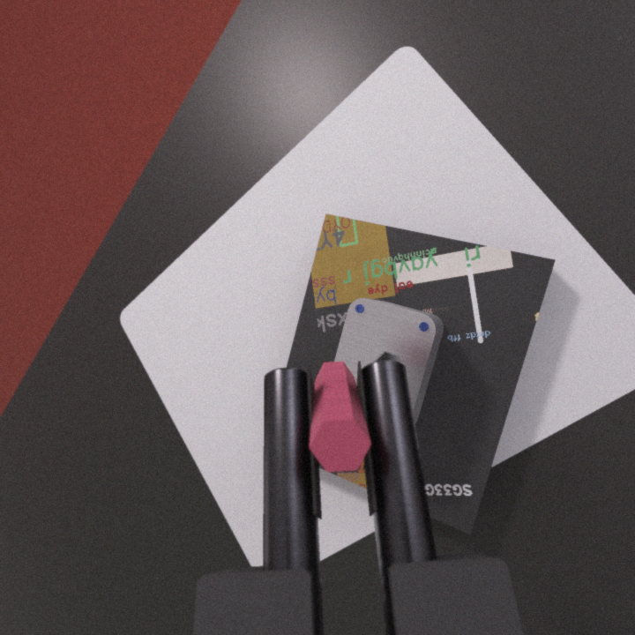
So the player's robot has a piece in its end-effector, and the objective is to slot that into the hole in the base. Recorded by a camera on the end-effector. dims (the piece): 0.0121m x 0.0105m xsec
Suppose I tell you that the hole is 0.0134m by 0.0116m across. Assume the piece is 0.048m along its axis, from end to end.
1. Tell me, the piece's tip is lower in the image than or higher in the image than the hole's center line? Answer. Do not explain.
Higher
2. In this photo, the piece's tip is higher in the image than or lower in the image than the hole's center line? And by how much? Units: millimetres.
3.6 mm higher
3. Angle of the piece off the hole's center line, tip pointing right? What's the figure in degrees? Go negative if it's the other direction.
-20
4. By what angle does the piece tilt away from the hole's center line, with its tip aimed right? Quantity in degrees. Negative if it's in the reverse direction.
-20
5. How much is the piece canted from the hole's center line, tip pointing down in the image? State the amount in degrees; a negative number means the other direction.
-8
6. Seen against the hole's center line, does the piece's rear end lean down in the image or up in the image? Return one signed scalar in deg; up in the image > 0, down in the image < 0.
-8
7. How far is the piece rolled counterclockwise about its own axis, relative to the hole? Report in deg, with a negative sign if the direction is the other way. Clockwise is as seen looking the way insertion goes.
19
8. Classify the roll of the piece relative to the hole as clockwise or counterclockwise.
Counterclockwise
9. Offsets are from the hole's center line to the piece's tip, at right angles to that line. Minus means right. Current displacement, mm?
2.4 mm
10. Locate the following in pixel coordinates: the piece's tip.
[334, 378]
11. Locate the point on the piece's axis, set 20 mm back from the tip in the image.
[336, 399]
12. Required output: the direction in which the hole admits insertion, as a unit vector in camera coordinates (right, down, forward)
[0.37, 0.01, 0.93]
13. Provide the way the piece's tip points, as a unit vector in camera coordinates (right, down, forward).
[0.02, -0.12, 0.99]
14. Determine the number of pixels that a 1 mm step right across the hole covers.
2.2
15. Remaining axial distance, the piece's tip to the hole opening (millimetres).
Can't tell exactly from nearly end-on: probably 54 to 74 mm. A look from the side would help.
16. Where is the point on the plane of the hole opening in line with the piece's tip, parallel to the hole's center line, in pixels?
[382, 358]
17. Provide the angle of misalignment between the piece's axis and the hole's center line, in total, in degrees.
22
